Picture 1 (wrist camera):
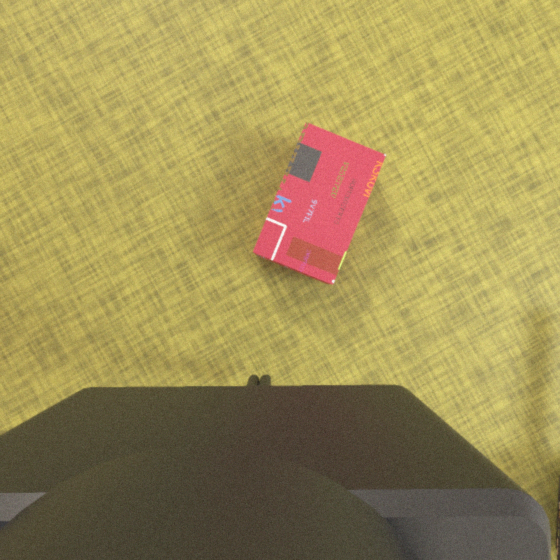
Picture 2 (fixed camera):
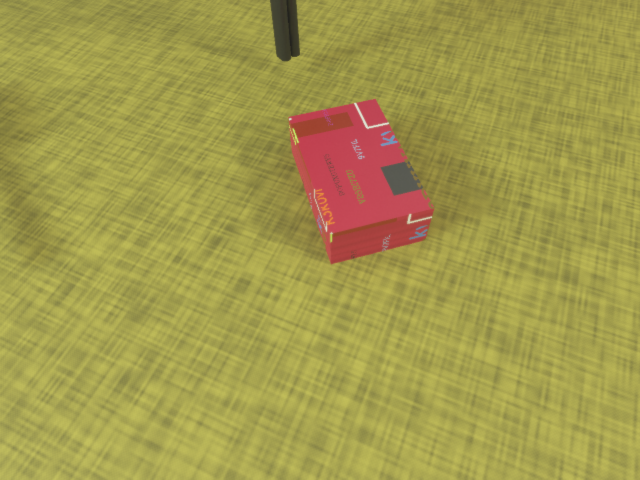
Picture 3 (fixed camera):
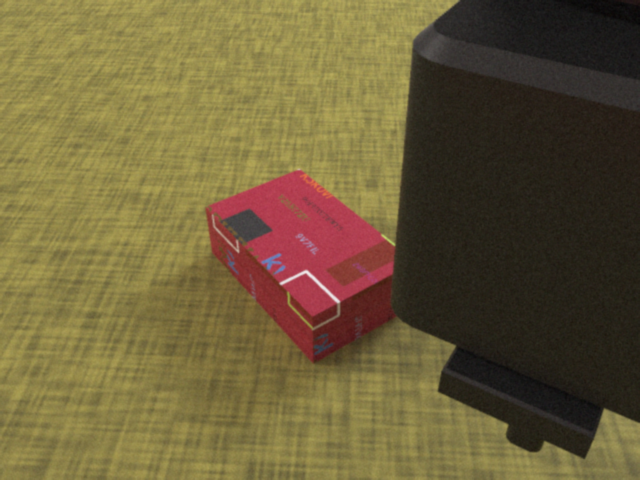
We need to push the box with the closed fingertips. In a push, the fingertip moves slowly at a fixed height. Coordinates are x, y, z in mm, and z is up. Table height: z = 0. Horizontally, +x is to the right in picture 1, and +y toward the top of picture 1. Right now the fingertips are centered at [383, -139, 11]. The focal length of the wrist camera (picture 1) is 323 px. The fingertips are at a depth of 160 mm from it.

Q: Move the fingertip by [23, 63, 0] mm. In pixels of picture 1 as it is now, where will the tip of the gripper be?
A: [305, 256]

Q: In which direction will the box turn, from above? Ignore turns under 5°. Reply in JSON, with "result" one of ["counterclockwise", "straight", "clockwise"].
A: {"result": "straight"}
